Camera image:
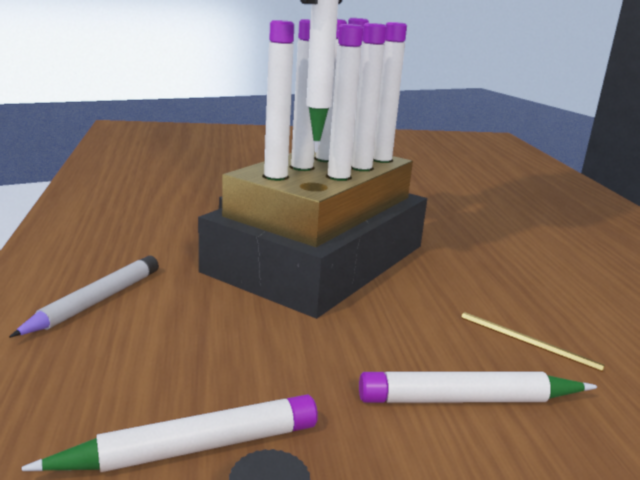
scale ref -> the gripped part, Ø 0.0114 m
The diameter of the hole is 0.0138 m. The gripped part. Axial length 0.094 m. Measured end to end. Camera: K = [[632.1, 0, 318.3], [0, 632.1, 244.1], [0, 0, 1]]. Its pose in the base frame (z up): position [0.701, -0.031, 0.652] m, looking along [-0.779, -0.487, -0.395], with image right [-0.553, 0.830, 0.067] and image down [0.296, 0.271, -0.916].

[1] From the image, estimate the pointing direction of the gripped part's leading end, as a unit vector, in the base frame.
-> [0.00, 0.01, -1.00]

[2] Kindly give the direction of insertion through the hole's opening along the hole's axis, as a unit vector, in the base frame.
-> [0.00, 0.00, -1.00]

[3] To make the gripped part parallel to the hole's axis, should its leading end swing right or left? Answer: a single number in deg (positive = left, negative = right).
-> 0

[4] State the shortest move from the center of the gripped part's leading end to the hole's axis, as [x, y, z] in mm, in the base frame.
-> [0.0, 0.0, 0.0]

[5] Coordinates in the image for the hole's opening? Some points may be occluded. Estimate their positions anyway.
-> (313, 186)

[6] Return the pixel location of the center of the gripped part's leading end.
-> (316, 152)

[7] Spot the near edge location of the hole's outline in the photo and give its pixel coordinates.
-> (313, 191)

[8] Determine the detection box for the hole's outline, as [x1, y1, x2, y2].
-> [299, 182, 327, 191]

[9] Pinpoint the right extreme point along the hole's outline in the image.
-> (327, 187)

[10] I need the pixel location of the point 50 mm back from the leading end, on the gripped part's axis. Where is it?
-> (322, 41)

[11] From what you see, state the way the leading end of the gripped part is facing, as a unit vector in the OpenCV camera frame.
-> [-0.06, 0.92, 0.40]

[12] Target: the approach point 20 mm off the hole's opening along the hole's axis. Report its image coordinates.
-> (316, 146)

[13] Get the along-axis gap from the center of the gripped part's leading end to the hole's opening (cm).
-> 1.7 cm

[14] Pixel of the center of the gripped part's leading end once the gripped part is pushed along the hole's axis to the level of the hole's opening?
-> (313, 186)

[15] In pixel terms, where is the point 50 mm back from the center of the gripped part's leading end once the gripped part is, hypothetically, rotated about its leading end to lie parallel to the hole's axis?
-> (323, 41)

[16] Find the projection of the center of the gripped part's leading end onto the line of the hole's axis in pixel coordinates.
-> (316, 152)

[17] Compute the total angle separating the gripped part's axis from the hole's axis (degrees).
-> 0 degrees
